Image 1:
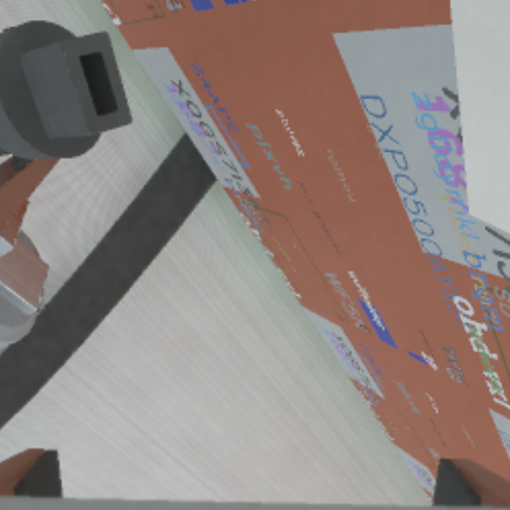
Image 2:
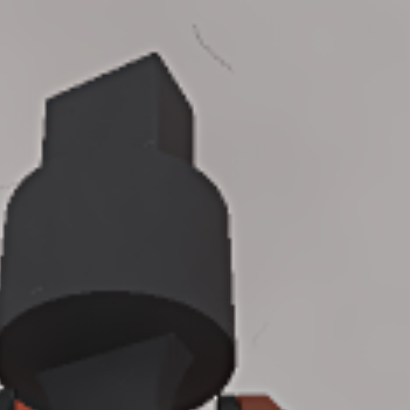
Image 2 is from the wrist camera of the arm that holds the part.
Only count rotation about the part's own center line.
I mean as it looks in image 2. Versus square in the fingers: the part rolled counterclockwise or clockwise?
Counterclockwise

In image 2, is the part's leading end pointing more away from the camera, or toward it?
Away

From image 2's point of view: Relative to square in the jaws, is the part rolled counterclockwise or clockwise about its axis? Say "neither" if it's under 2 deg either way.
Counterclockwise

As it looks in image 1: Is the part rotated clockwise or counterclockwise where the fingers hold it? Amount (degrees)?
Clockwise, 30 deg

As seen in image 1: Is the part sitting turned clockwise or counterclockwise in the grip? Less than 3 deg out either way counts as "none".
Clockwise
